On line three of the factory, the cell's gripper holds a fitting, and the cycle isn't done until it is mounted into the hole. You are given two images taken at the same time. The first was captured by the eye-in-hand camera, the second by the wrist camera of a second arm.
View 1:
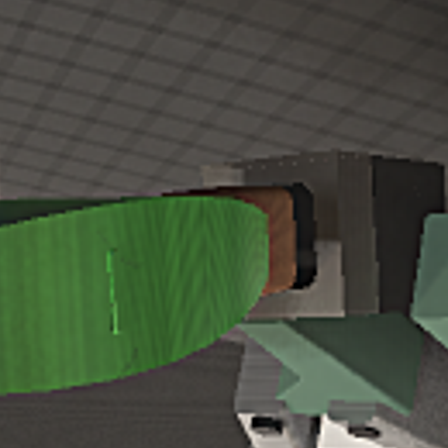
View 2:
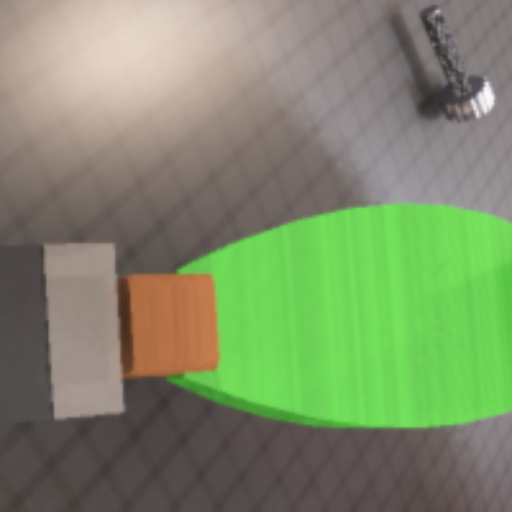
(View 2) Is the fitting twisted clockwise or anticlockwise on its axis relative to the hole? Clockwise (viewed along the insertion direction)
Clockwise
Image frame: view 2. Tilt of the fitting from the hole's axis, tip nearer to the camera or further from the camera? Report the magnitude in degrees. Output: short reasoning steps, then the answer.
Tip at (117, 328)
50 mm back along its center line: (505, 316)
If it were straight, that would be at (477, 308)
The difference has a component of 28.8 px nearer to the camera
At about 5.51 px/mm, that's 28.8 / 5.51 = 5.2 mm
Its rear end leans asin(5.2 / 50) = 6° that way, so its tip points further from the camera
=> Further, 6 degrees
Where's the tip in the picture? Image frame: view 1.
(252, 237)
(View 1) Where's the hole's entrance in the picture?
(270, 238)
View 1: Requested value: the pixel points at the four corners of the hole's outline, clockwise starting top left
(225, 190), (312, 181), (317, 288), (230, 292)
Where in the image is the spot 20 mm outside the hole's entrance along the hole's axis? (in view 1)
(143, 236)
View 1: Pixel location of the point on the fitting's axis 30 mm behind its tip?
(48, 274)
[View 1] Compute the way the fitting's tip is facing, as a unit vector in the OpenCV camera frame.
[0.62, -0.14, 0.77]
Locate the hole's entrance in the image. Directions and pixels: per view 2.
(87, 329)
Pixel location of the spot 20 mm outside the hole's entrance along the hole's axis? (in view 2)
(257, 319)
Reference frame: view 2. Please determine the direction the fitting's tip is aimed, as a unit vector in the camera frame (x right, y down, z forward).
[-0.93, 0.04, -0.36]
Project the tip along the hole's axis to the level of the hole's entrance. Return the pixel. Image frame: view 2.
(87, 329)
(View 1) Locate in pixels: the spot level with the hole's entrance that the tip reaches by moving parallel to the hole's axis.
(270, 237)
